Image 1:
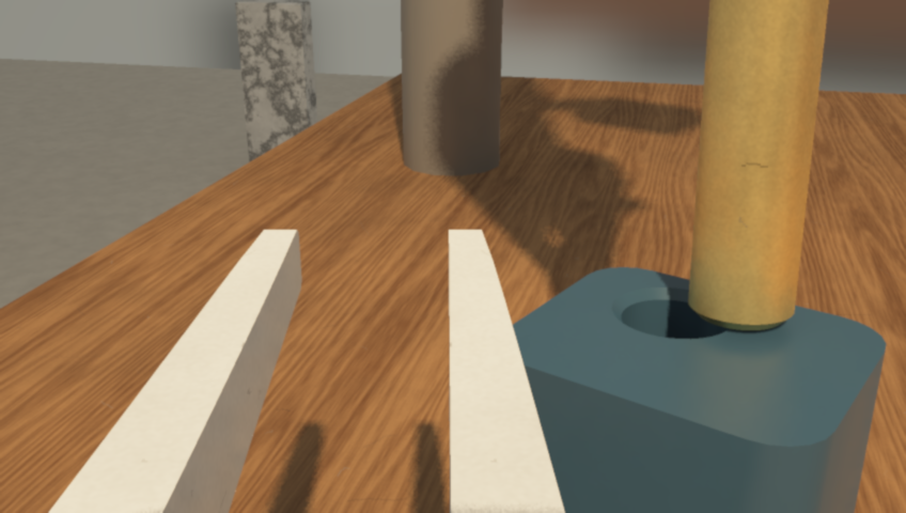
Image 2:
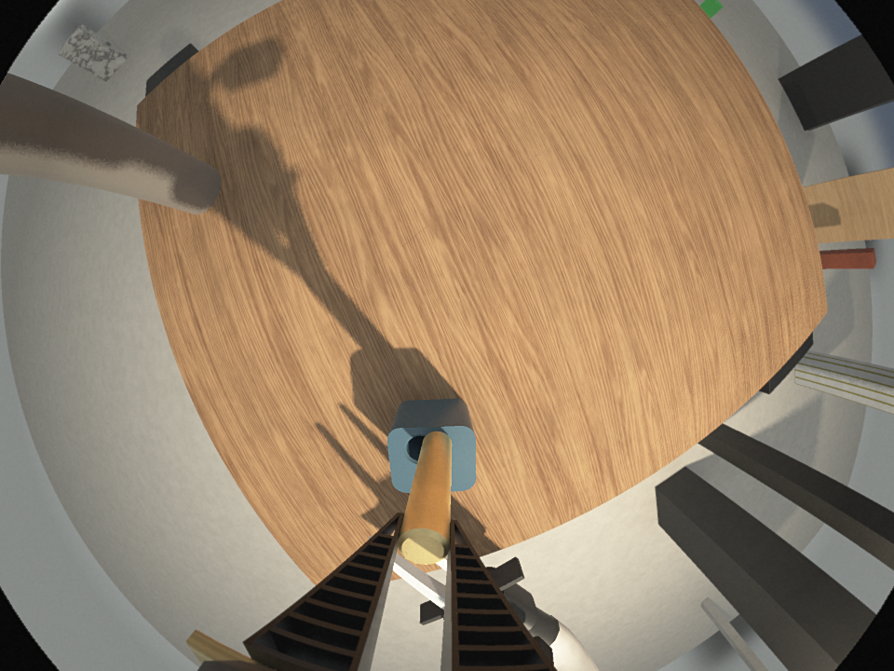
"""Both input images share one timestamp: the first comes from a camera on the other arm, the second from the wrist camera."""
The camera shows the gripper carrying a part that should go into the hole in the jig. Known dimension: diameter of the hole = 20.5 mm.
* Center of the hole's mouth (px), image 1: (672,311)
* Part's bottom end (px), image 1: (739,314)
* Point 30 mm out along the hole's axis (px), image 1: (686,169)
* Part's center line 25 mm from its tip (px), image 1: (750,193)
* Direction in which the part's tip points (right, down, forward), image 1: [0.01, 0.95, 0.30]
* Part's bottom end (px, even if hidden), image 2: (437,443)
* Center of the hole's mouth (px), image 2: (420,450)
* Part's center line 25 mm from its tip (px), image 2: (435,459)
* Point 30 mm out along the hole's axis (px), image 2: (418,471)
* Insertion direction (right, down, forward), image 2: [-0.02, -0.11, 0.99]
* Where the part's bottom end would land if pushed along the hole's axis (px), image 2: (437,443)
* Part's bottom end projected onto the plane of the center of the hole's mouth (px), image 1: (739,317)
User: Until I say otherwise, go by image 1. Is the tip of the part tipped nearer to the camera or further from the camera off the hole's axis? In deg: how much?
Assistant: 4° nearer
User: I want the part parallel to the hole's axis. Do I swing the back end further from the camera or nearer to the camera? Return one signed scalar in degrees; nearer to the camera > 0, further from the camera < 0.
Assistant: 4
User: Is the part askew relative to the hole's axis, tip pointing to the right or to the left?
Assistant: Right
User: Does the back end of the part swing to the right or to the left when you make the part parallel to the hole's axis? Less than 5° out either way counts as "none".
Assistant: none
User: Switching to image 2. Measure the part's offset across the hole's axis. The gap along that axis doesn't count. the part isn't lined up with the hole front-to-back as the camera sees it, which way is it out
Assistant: forward, toward the camera
